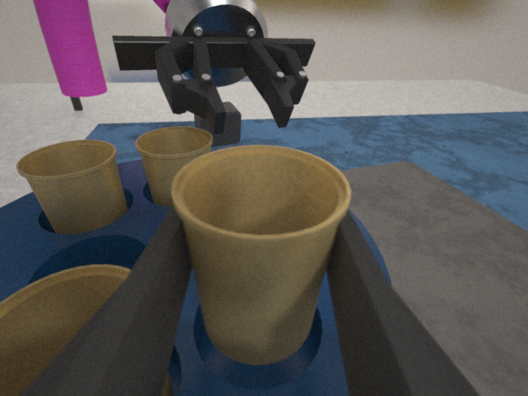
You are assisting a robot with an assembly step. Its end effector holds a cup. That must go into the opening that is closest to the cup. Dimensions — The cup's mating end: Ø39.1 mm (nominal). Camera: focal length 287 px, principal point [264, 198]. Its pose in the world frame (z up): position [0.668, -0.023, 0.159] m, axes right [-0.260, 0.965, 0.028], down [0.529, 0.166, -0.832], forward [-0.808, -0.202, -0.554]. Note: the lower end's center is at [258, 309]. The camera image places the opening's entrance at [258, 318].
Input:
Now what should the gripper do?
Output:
It's lined up and straight, so push it straight in.

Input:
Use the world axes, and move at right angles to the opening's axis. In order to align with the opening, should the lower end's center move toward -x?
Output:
yes

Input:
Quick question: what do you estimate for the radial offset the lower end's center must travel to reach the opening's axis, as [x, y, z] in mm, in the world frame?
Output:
[-2.4, -0.5, 0.0]

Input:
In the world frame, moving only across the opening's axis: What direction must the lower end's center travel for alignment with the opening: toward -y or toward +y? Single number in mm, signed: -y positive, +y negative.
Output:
1

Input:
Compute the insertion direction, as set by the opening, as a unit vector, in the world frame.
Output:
[0.00, 0.00, -1.00]

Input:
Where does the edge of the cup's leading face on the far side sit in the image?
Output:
[259, 268]

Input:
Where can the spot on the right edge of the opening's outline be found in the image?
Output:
[321, 320]

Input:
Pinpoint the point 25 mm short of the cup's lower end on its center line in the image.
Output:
[259, 261]

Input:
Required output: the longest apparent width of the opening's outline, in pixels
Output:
129

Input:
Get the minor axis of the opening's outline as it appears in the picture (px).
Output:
118

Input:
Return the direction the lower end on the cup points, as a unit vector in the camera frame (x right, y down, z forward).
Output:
[-0.03, 0.83, 0.56]

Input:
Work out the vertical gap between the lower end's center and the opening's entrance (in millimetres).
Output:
9

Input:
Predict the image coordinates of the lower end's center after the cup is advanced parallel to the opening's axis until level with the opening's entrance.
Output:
[257, 324]

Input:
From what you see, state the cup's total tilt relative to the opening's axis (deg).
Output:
0
